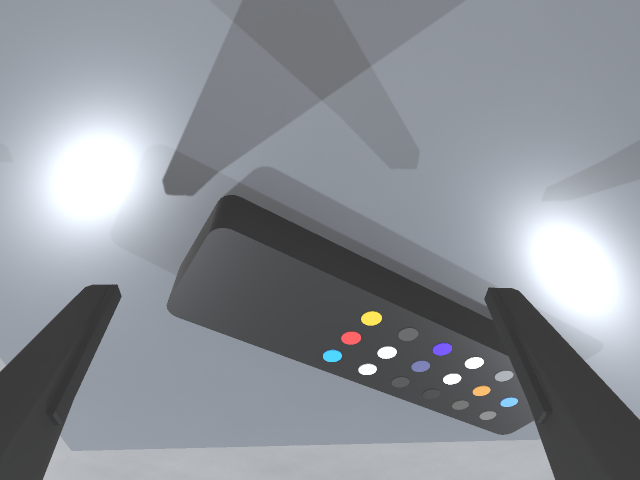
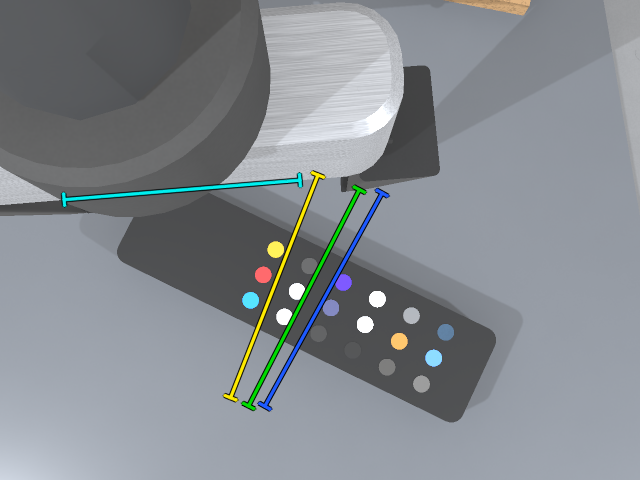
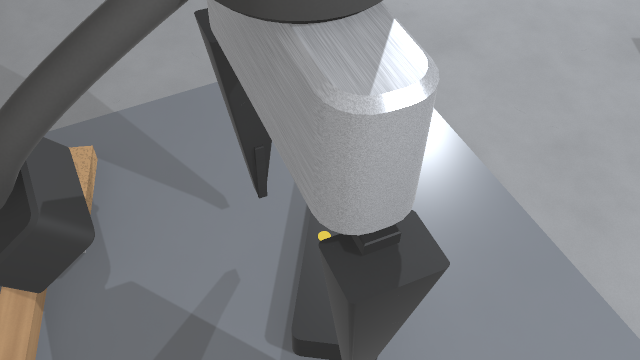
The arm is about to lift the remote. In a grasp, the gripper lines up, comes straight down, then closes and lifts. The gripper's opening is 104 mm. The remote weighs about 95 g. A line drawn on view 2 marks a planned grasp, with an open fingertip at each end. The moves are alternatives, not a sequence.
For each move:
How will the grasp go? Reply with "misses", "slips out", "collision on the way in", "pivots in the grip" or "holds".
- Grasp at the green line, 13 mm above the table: holds
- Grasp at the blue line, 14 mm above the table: holds
